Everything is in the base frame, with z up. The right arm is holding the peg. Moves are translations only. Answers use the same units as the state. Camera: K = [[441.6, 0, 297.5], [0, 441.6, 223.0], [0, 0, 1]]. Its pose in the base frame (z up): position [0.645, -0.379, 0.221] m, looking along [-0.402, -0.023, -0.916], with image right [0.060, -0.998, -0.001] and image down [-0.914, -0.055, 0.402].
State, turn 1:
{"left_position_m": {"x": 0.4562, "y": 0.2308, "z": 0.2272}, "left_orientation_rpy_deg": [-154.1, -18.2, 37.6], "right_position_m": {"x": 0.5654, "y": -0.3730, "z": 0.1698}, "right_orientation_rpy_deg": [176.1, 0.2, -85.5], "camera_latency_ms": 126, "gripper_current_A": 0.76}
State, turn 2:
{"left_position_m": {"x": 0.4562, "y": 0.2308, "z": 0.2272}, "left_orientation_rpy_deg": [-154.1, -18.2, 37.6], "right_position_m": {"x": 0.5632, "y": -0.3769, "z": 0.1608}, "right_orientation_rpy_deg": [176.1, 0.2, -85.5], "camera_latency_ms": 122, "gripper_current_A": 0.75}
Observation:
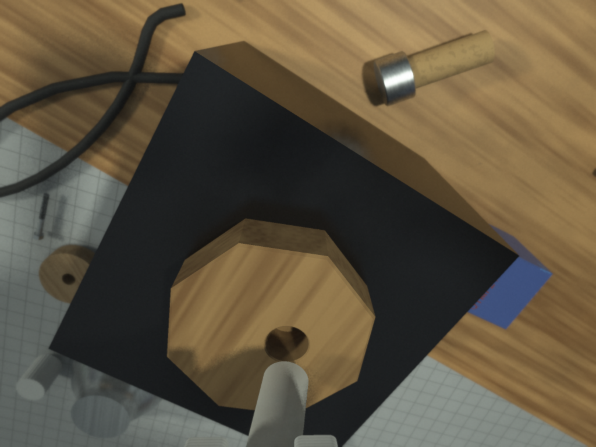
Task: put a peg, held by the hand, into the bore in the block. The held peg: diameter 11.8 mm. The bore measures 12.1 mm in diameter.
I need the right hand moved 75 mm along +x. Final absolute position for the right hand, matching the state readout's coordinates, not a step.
{"x": 0.6382, "y": -0.3769, "z": 0.1608}

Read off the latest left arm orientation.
[-154.1, -18.2, 37.6]
